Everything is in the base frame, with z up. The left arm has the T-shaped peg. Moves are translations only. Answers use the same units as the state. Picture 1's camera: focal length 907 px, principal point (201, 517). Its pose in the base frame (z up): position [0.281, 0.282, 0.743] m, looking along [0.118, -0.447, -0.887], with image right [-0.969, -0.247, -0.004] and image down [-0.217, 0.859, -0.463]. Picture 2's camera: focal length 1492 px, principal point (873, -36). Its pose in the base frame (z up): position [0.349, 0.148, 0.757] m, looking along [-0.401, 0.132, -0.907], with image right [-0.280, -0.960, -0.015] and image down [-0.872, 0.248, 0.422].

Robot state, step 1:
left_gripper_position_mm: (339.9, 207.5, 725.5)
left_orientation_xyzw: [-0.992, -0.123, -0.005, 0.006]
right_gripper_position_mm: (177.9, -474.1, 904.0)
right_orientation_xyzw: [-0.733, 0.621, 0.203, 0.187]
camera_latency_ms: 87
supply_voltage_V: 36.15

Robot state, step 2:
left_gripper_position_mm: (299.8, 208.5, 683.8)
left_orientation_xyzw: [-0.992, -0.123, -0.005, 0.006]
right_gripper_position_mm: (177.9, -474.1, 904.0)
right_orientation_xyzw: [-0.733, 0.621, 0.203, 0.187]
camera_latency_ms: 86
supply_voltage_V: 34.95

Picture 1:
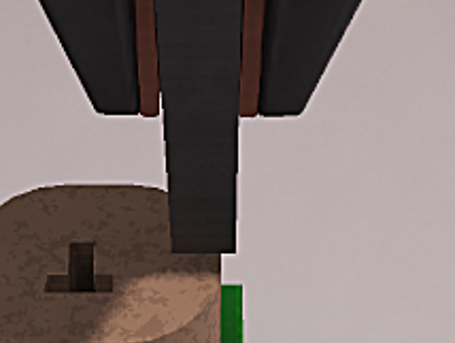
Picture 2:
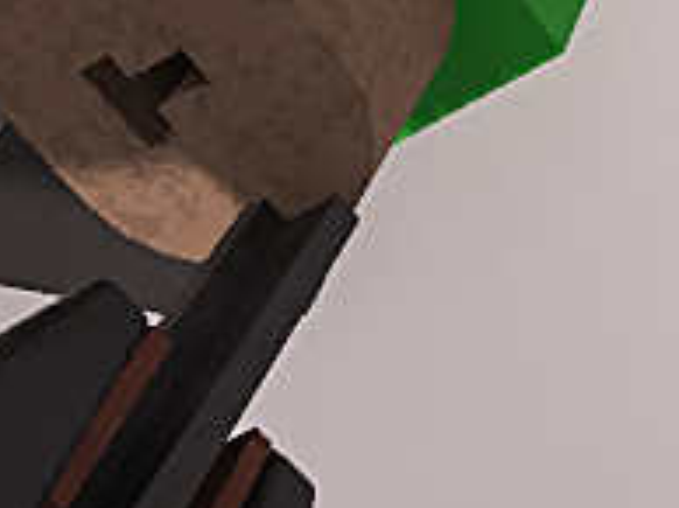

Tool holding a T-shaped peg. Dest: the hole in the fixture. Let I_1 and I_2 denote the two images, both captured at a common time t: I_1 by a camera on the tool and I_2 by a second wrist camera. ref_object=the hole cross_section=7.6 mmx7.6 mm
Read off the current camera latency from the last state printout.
86 ms
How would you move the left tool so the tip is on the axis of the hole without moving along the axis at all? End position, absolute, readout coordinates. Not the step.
(312.7, 215.6, 683.8)
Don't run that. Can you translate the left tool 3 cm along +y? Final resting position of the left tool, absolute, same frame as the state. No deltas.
(299.8, 238.5, 683.8)
